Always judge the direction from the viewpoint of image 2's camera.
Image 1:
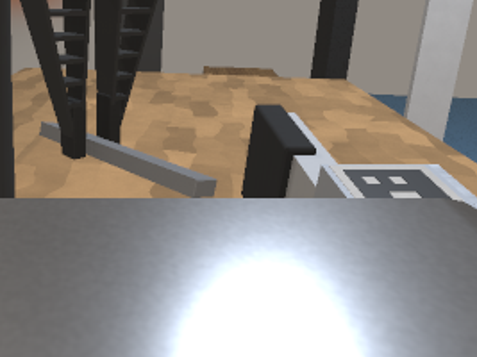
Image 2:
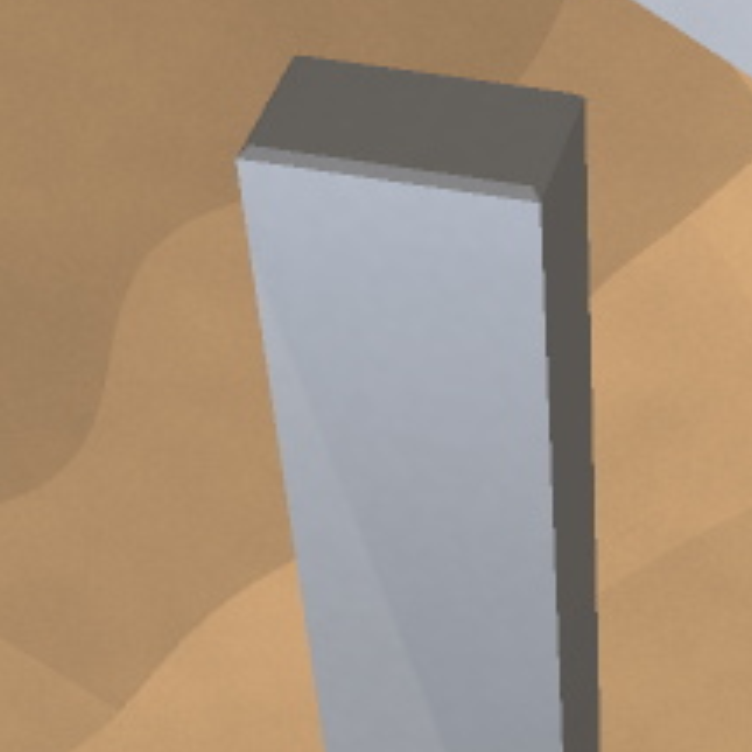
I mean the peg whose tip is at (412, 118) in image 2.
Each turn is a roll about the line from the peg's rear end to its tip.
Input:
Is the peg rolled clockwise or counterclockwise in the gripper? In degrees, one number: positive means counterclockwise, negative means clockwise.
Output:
-13
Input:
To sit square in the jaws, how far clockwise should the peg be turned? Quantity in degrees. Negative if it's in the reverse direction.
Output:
-13
